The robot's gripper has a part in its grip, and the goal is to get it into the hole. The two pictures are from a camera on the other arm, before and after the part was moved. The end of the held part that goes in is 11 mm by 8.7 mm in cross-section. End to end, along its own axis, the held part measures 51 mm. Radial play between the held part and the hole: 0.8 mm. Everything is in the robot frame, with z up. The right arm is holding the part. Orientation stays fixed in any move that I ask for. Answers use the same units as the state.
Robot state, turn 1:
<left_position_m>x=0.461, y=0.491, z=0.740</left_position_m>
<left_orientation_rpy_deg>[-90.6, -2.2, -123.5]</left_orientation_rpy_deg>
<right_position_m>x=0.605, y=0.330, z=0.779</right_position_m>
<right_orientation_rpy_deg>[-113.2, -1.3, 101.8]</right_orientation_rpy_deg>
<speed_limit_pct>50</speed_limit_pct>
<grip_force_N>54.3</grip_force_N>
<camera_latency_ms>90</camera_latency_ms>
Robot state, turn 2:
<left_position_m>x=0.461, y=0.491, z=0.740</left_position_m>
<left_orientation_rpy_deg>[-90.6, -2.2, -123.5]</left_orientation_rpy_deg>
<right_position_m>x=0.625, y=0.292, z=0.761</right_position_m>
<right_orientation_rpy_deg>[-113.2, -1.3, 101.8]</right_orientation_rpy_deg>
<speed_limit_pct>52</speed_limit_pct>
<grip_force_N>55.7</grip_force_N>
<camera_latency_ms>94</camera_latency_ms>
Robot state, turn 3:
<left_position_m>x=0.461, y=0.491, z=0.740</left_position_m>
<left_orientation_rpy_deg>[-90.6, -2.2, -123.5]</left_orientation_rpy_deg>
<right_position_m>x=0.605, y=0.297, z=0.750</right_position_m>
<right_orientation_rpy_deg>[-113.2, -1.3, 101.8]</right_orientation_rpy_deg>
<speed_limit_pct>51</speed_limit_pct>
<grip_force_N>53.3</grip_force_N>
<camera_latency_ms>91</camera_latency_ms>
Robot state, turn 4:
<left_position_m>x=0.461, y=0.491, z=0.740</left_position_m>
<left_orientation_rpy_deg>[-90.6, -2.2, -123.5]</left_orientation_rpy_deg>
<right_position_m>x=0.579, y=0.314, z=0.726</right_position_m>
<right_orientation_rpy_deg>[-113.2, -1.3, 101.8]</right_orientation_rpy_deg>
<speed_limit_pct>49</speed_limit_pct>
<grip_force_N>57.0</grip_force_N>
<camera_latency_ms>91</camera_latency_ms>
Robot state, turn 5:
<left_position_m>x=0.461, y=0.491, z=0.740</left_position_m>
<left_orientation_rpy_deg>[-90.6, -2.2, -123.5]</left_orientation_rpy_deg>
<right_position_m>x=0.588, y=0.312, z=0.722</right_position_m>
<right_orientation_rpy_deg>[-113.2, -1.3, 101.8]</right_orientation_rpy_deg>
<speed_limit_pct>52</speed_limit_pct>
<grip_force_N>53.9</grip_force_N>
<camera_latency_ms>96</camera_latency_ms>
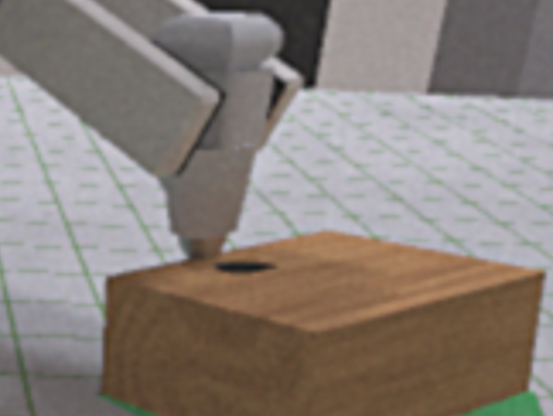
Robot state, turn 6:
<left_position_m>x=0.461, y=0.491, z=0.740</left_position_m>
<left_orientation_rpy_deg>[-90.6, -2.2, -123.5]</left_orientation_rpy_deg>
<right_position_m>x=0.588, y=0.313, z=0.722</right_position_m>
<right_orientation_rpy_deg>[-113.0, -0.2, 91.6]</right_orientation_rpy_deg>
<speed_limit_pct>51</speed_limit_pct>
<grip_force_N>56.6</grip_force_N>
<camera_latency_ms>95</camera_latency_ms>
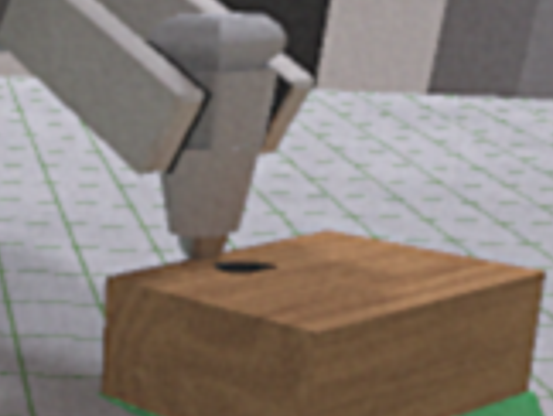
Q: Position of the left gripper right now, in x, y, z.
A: x=0.461, y=0.491, z=0.740

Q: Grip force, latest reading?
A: 56.6 N
